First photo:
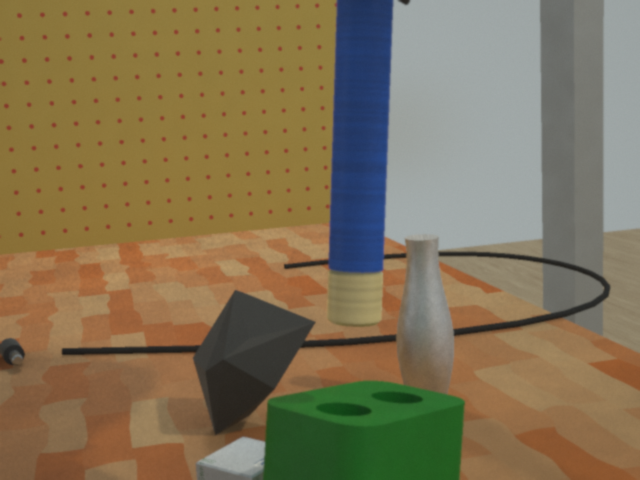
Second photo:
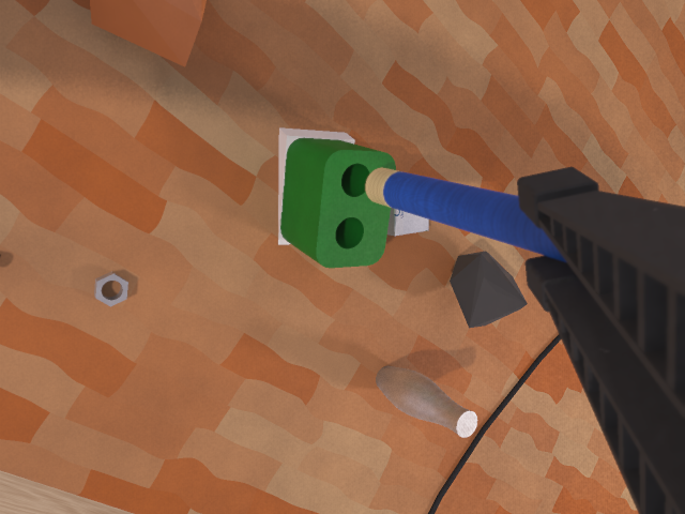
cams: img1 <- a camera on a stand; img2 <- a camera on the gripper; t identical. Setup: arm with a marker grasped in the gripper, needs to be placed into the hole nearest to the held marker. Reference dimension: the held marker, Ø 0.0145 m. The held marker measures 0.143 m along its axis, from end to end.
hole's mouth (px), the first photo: (343, 409)
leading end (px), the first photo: (353, 322)
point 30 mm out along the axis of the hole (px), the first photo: (350, 299)
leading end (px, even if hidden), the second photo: (379, 185)
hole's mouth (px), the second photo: (356, 180)
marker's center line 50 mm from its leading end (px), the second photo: (459, 206)
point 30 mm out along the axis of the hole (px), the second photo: (393, 194)
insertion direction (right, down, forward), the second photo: [-0.48, -0.30, 0.82]
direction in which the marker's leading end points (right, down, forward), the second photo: [-0.48, -0.25, 0.84]
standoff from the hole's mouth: 24.4 mm
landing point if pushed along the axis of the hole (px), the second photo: (349, 174)
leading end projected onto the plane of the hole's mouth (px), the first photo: (348, 413)

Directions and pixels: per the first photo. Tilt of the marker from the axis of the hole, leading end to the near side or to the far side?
far side

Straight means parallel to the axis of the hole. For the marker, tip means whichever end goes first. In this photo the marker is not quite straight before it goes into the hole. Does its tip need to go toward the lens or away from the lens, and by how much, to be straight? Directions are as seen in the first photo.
Toward the lens, 3°

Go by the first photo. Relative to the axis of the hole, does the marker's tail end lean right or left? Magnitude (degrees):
left, 1°

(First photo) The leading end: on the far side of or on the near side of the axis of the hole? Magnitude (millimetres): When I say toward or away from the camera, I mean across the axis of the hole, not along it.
near side, 4.3 mm

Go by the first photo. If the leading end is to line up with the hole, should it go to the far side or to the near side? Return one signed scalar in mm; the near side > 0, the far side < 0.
-4.3

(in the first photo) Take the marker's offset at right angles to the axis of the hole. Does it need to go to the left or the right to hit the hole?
left

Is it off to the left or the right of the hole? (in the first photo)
right

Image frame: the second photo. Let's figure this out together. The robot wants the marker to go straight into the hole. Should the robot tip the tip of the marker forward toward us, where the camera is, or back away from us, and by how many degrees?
Forward toward us, 2 degrees.

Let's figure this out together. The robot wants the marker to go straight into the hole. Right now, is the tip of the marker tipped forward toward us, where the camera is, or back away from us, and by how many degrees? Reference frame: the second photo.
Back away from us, 2 degrees.

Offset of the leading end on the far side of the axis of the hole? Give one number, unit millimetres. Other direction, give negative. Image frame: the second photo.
-4.2
